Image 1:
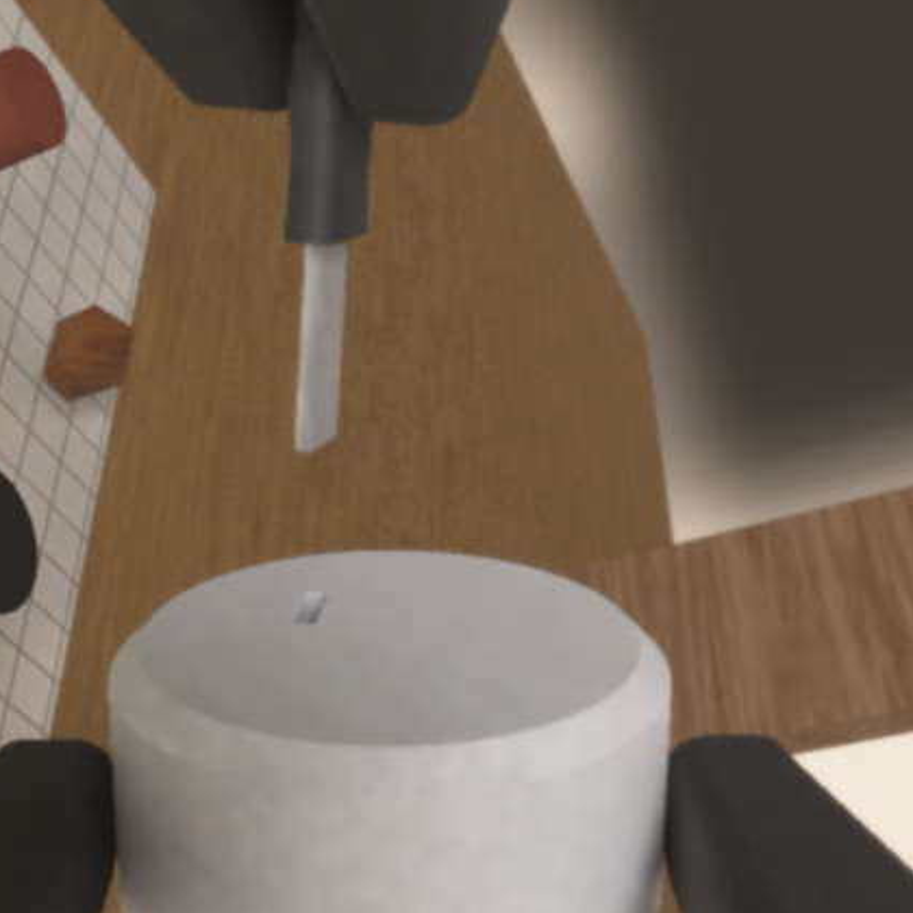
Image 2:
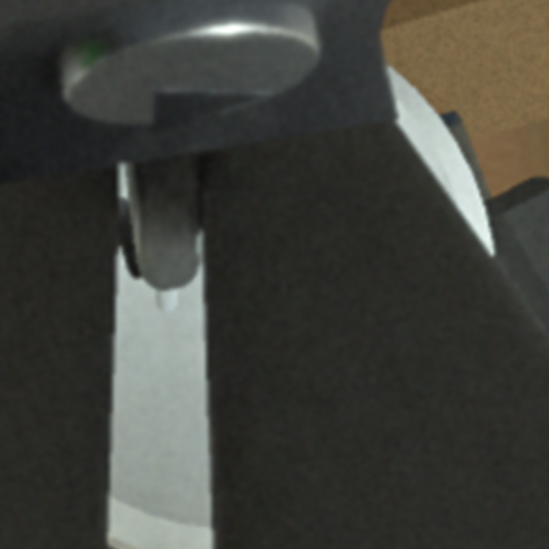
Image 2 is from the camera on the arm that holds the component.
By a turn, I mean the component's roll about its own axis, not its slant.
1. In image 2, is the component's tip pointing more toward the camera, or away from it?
away
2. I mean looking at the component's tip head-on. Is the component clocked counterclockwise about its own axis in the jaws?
no
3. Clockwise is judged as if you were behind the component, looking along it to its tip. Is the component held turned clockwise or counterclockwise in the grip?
counterclockwise
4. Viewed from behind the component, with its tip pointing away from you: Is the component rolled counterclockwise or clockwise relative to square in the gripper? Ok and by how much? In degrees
counterclockwise, 9 degrees
